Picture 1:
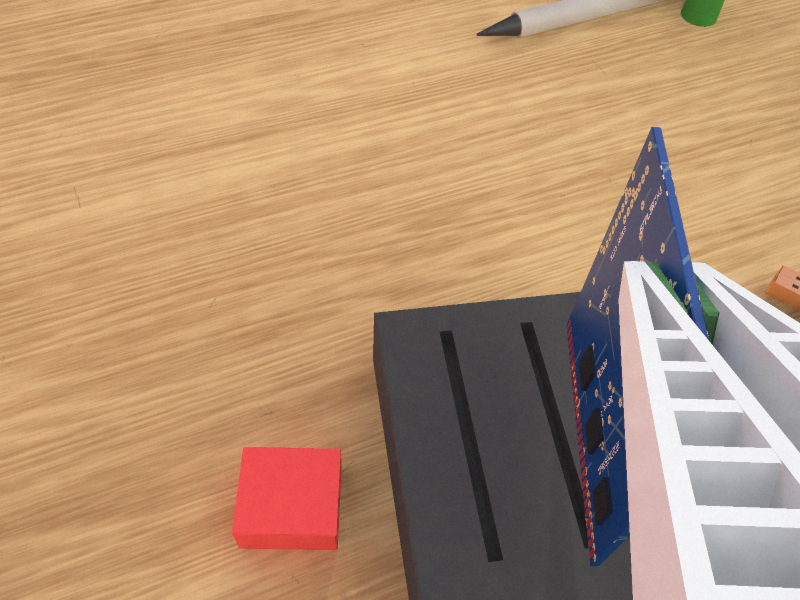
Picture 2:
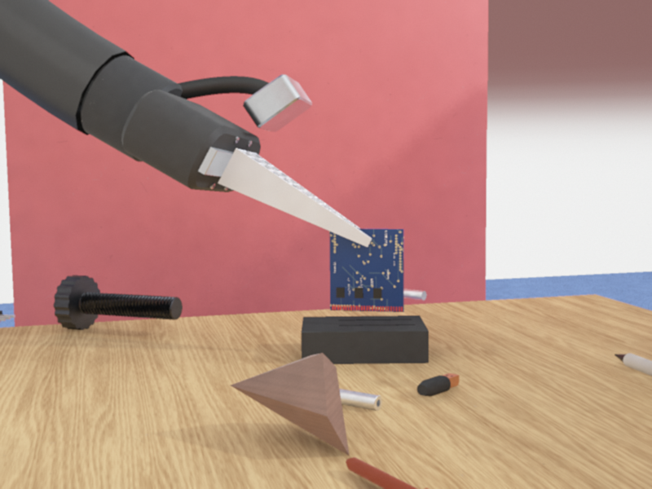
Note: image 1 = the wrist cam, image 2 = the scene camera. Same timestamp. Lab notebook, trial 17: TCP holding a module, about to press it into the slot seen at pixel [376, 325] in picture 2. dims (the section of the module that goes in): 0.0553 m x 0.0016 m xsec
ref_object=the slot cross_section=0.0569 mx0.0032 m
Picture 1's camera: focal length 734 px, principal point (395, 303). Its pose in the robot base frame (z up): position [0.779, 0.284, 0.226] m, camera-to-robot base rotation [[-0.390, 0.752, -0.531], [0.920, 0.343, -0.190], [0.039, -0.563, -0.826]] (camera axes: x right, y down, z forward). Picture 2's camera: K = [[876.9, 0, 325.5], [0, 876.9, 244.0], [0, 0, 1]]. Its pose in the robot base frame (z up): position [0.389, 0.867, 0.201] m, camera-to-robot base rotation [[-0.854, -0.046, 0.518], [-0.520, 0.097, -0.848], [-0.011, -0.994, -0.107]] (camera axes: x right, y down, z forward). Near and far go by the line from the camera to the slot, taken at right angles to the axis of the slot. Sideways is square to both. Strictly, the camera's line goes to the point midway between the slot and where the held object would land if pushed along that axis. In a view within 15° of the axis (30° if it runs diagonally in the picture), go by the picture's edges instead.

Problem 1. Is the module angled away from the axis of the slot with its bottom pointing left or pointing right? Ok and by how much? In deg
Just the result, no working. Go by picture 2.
0.0°
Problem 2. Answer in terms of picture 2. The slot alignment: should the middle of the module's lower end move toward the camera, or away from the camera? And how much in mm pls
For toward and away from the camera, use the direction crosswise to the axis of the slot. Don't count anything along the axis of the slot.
away, 1 mm
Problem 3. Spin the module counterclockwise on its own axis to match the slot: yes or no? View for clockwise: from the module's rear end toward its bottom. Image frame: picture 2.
yes
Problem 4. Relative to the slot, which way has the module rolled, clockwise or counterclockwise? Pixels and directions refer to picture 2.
clockwise
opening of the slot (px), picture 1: (555, 424)
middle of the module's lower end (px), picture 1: (580, 434)
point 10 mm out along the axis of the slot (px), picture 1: (565, 405)
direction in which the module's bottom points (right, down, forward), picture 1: [-0.04, 0.56, 0.83]
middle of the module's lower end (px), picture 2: (366, 311)
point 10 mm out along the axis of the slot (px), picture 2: (376, 312)
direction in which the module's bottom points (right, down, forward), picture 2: [0.01, 0.99, 0.11]
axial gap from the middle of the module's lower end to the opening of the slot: 11 mm
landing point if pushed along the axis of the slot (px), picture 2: (366, 325)
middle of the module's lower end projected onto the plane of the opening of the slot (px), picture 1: (568, 454)
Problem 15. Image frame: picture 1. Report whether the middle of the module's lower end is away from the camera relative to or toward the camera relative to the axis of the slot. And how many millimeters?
toward, 5 mm
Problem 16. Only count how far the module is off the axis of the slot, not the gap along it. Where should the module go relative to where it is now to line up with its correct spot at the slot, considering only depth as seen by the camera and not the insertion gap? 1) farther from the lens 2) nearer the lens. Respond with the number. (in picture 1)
1
